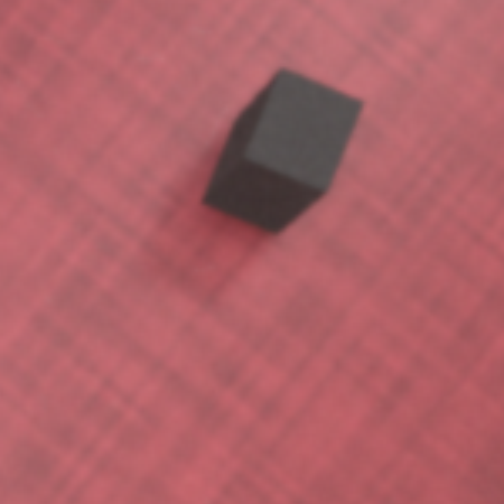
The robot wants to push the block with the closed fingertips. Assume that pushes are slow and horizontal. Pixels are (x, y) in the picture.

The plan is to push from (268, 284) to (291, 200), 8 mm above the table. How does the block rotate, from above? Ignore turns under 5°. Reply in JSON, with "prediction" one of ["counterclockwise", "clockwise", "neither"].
{"prediction": "counterclockwise"}
